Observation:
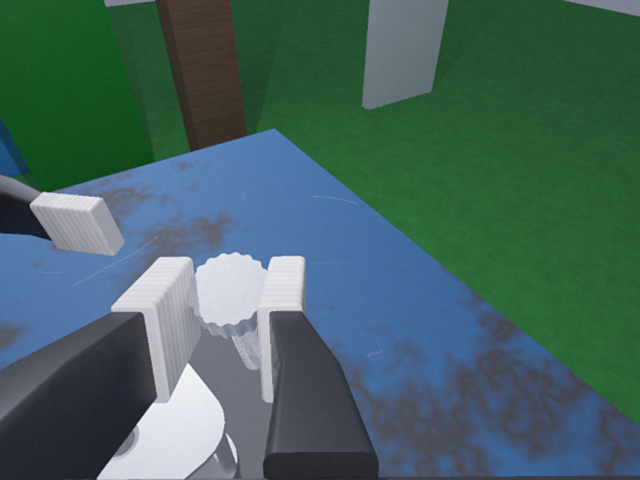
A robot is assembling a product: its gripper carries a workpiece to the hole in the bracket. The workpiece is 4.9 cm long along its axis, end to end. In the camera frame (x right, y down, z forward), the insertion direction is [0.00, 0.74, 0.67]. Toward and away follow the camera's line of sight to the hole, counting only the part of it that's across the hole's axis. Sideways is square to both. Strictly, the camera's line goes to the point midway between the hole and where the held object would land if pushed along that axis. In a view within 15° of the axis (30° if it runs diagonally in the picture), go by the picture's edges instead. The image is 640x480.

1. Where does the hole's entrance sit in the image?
(117, 439)
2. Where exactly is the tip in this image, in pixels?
(255, 358)
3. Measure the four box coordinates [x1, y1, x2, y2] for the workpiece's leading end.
[243, 347, 267, 370]
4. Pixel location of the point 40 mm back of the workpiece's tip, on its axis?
(234, 303)
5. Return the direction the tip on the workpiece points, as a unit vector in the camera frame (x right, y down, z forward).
[0.00, 0.58, 0.82]
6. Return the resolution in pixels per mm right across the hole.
4.0
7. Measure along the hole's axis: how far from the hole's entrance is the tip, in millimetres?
4.4 mm
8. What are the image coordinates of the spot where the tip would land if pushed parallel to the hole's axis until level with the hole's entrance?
(256, 365)
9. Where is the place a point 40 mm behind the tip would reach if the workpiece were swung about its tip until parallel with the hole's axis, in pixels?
(240, 275)
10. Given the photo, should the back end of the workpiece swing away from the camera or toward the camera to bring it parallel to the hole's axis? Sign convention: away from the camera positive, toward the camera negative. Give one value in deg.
+10.8
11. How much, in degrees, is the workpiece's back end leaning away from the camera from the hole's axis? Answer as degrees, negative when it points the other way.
-10.8
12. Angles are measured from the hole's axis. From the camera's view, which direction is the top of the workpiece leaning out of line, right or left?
Left
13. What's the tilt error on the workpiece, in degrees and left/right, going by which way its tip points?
7.0° right
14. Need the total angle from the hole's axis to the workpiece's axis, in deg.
12.9 deg
